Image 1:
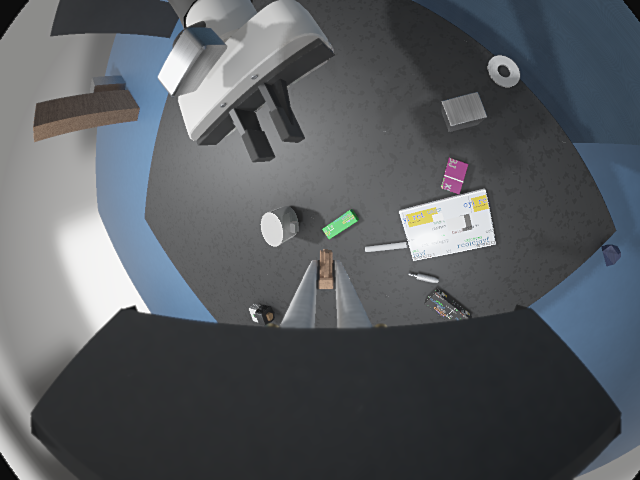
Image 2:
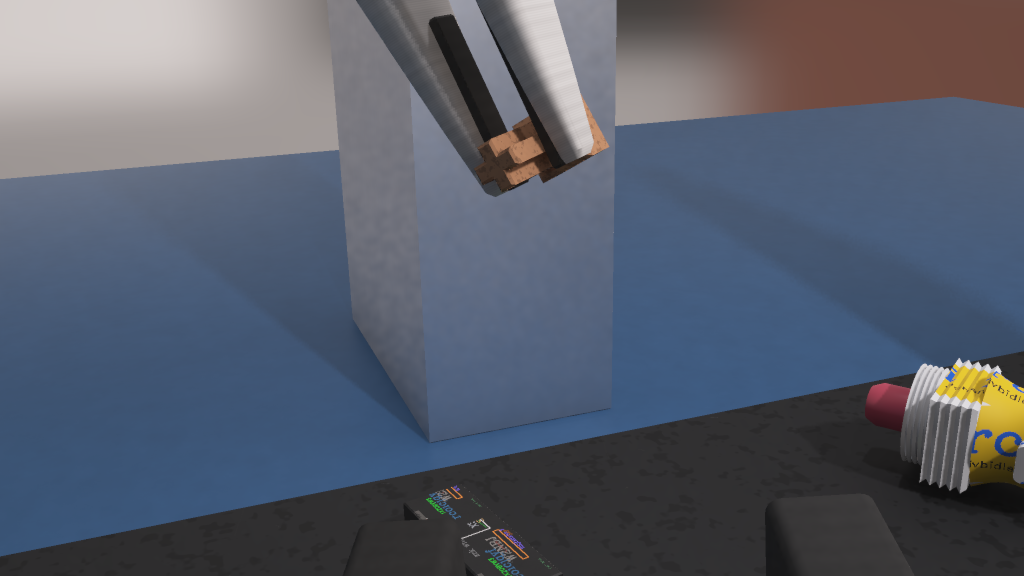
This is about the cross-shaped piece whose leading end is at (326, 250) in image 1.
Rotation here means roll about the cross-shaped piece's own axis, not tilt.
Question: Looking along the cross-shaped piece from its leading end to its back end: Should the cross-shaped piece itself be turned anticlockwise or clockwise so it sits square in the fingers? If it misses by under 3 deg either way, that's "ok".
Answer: Clockwise

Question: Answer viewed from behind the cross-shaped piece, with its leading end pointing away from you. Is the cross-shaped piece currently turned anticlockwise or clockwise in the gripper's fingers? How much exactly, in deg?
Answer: 4 deg clockwise

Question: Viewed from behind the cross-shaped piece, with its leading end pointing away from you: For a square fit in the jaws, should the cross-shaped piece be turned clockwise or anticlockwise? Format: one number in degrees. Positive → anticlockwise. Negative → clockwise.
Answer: 4

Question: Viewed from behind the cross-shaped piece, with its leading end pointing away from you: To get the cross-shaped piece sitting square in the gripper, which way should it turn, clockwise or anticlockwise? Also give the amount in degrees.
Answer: 4 deg anticlockwise

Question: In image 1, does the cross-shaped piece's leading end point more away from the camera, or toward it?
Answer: Toward
